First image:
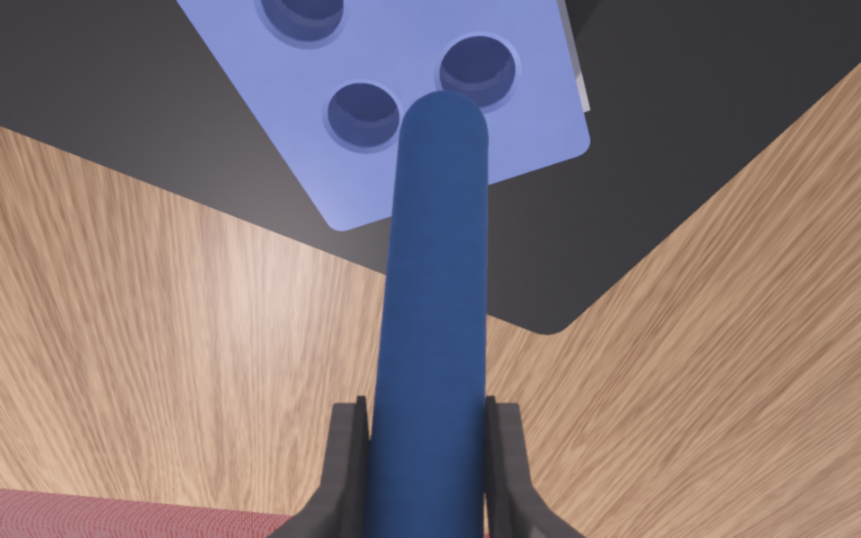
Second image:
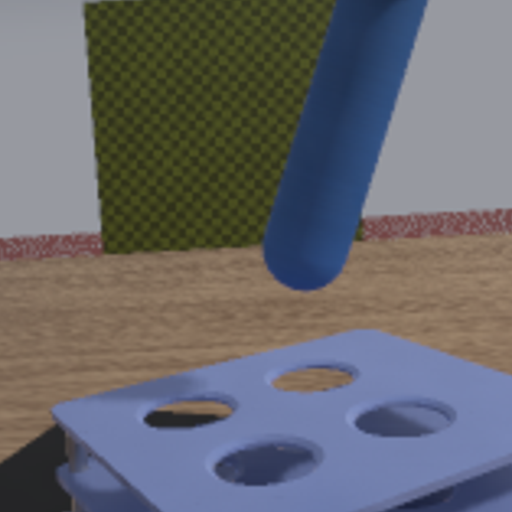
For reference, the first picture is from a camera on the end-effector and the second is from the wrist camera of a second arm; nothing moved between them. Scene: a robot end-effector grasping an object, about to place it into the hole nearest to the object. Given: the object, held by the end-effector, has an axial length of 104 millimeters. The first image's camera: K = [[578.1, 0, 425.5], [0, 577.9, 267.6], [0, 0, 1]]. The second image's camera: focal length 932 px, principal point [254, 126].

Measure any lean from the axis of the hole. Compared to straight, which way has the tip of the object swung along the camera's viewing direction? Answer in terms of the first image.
Toward the camera
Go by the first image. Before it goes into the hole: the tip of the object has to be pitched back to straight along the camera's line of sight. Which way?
Away from the lens
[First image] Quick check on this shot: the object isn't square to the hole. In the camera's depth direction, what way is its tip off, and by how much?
Toward the camera, 20°
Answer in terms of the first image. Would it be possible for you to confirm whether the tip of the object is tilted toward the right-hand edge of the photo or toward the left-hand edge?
It is tilted toward the right-hand edge.
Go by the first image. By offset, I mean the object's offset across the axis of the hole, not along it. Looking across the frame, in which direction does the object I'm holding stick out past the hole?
To the left.
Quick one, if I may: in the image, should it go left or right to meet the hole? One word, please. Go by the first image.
right
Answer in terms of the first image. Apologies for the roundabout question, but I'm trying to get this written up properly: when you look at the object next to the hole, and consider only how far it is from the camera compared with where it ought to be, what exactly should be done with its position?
Move it farther from the camera
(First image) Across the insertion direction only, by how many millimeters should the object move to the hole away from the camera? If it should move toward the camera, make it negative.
+6.4 mm
